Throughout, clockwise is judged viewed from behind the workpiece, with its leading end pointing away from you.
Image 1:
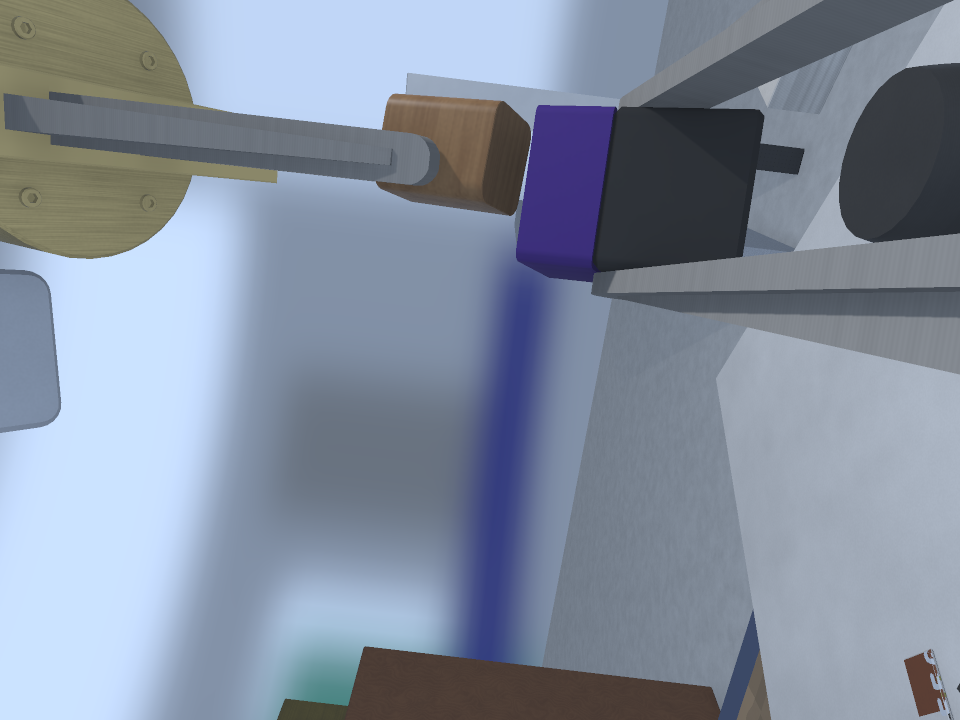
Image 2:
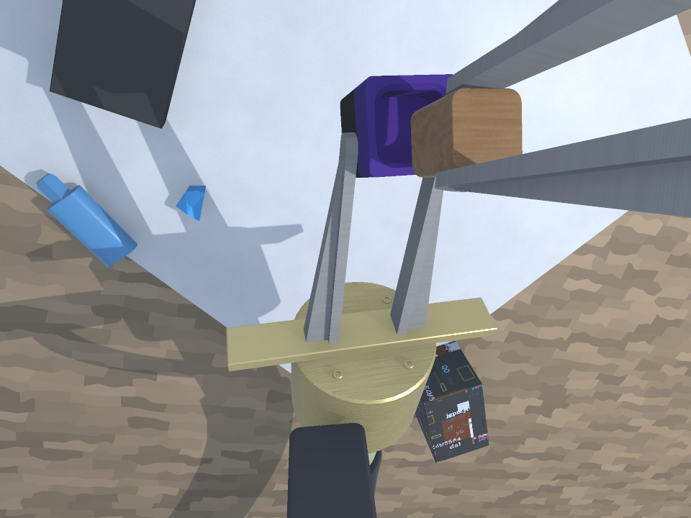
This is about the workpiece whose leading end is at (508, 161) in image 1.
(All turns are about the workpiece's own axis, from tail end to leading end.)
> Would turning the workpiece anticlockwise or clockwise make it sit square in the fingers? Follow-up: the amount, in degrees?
Clockwise, 9°
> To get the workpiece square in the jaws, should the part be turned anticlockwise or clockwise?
Clockwise
